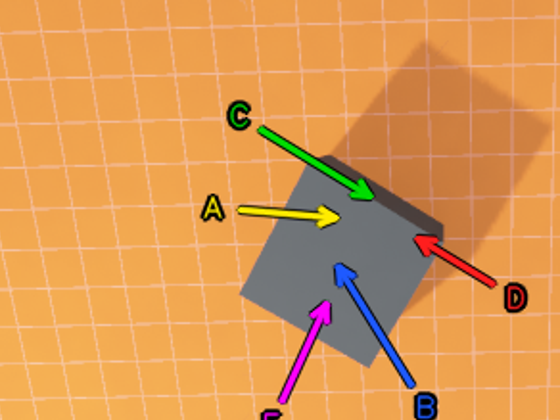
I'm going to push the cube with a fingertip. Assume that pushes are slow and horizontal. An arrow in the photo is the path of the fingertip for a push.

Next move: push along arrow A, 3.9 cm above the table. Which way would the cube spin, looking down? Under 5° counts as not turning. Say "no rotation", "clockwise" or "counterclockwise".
clockwise
